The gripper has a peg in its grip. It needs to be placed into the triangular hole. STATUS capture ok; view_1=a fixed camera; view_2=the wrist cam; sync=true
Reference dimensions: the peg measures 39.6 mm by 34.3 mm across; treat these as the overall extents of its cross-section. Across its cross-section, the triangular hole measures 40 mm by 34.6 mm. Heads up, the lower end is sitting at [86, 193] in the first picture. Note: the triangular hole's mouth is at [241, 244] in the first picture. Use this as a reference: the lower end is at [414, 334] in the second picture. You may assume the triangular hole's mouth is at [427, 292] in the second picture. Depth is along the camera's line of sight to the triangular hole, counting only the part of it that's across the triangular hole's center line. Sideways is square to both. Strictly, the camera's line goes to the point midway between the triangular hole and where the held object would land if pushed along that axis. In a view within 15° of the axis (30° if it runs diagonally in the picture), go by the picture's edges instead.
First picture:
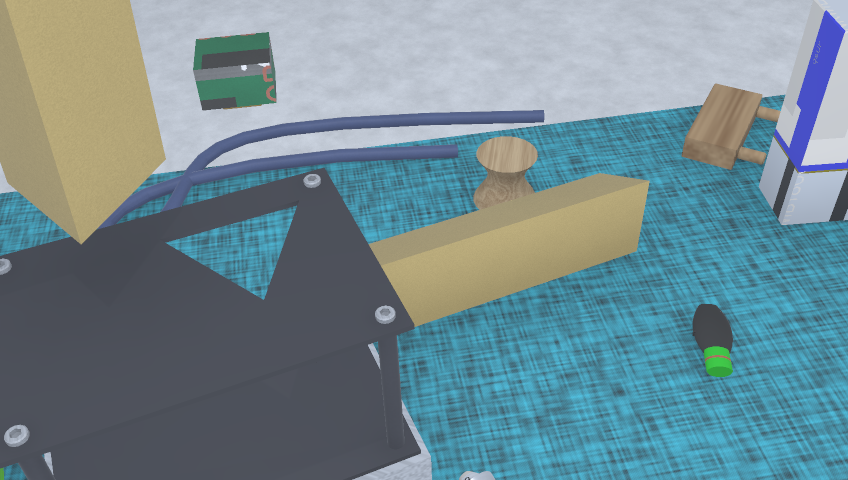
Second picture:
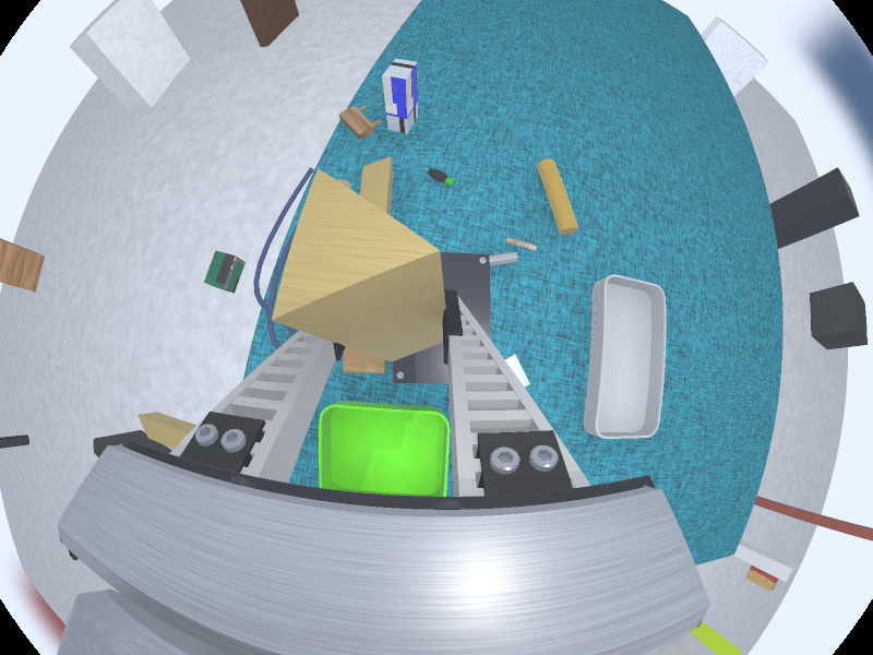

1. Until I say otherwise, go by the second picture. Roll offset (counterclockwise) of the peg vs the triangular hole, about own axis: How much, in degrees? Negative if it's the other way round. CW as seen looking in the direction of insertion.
-8
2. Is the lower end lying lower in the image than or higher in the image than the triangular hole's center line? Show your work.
Lower end at [414, 334], triangular hole at [427, 292]
Gap along the axis ≈ 23.4 mm
Pushed straight in, it lands at [414, 337]
Its miss has a component of 45.7 px down in the image
Scale that way ≈ 1.37 px/mm
Offset = 45.7 / 1.37 = 33.4 mm
Answer: Lower
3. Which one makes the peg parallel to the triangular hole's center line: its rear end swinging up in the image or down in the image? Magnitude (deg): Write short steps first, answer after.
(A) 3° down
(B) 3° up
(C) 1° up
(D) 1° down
Lower end at [414, 334]
50 mm back along its center line: [401, 319]
If it were straight, that would be at [412, 324]
The difference has a component of 4.9 px up in the image
At about 2.02 px/mm, that's 4.9 / 2.02 = 2.4 mm
Its rear end leans asin(2.4 / 50) = 3° that way, so its lower end points down in the image
Answer: A
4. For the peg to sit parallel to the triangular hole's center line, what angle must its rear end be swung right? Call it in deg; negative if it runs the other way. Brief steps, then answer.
Lower end at [414, 334]
50 mm back along its center line: [401, 319]
If it were straight, that would be at [412, 324]
The difference has a component of 10.3 px left
At about 2.04 px/mm, that's 10.3 / 2.04 = 5.0 mm
Its rear end leans asin(5.0 / 50) = 6° that way, so its lower end points right
Answer: 6
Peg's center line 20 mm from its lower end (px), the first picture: [64, 122]
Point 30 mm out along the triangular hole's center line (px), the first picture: [221, 155]
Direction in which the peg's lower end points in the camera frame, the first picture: [0.03, 0.81, 0.58]
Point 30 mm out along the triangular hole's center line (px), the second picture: [428, 281]
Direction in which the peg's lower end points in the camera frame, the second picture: [0.05, 0.17, 0.98]
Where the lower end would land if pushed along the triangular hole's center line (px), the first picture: [111, 261]
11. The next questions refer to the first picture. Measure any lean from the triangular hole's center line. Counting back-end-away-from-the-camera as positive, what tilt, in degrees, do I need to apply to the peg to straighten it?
-6 degrees
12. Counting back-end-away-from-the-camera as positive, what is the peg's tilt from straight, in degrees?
6 degrees
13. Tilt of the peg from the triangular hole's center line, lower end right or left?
Left
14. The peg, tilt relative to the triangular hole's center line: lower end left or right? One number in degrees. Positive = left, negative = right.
3
